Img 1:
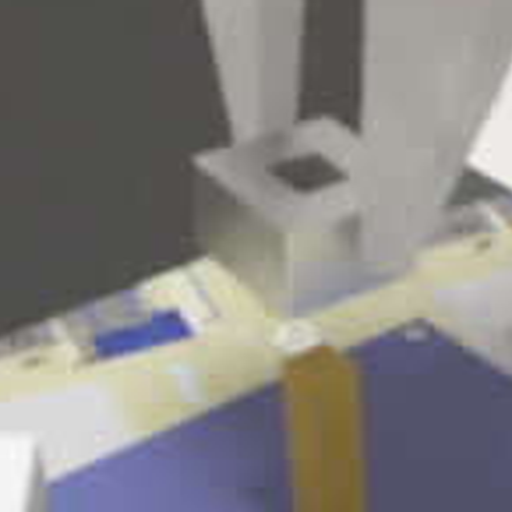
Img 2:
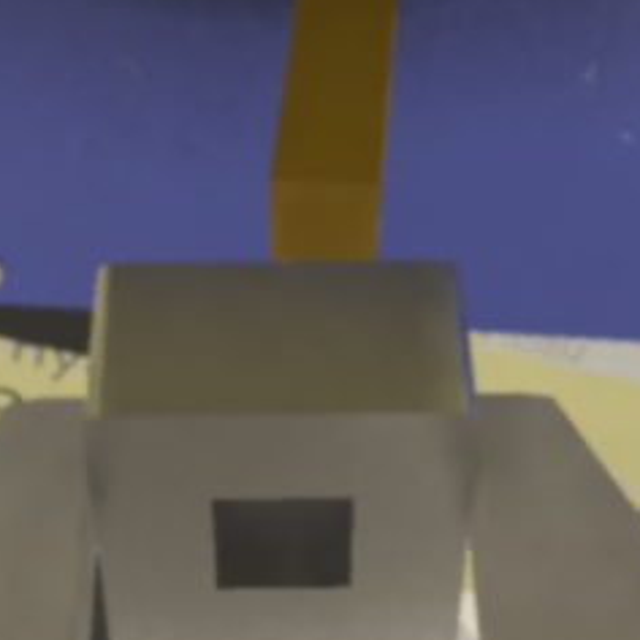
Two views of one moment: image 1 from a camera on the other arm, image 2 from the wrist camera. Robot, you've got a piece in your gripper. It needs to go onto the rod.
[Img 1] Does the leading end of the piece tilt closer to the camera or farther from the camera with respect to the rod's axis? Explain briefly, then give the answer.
If it were straight, the piece would be seen about 60° from end-on
It's seen about 57° from end-on
Its tail end leans 60 - 57 = 3° closer to the camera, so its leading end points farther from the camera
Answer: farther

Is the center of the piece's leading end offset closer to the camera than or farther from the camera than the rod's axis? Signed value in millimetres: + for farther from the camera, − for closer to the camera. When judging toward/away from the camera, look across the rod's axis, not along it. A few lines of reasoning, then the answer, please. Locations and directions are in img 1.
Img 1: leading end at (305, 258), rod at (318, 356)
Img 2: leading end at (281, 388), rod at (321, 233)
Let g be the gap along the axis, d the offset away from img 1's camera, and s the offset to the right in img 1
s ≈ -0.8 mm
In img 1 it looks 14.0 mm out along the axis: 0.84 g + 0.55 d = 14.0
In img 2 it looks -1.5 mm across the axis (right is positive): -0.88 d + 0.48 s = -1.5
Solving: g = 15.8 mm, d = 1.3 mm
Answer: +1.3

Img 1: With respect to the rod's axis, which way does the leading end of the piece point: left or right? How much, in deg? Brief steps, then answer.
Leading end at (305, 258)
10 mm back along its center line: (307, 198)
If it were straight, that would be at (300, 196)
The difference has a component of 6.9 px right
At about 7.18 px/mm, that's 6.9 / 7.18 = 1.0 mm
Its tail end leans asin(1.0 / 10) = 6° that way, so its leading end points left
Answer: 6° left

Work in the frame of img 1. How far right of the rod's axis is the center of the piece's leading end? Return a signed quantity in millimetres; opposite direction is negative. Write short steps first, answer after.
Leading end at (305, 258), rod at (318, 356)
Gap along the axis ≈ 15.9 mm
Pushed straight on, it lands at (312, 351)
Its miss has a component of 5.7 px left
Scale that way ≈ 6.73 px/mm
Offset = 5.7 / 6.73 = 0.8 mm
Answer: -0.8
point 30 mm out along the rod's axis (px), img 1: (305, 173)
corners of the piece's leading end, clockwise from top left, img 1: (192, 244), (324, 199), (419, 273), (284, 324)
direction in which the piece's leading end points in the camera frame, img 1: [-0.06, 0.75, 0.65]
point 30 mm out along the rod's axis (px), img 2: (284, 553)
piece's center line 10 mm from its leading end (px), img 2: (282, 497)
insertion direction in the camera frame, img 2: [0.08, -0.76, 0.65]
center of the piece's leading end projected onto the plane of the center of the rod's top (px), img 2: (301, 232)
